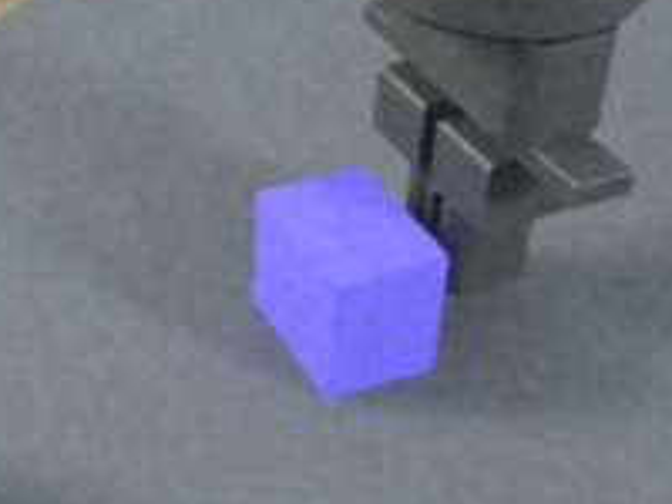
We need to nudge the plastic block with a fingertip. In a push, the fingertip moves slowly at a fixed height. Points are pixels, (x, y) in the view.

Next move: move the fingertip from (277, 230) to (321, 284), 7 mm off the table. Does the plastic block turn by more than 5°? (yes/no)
no
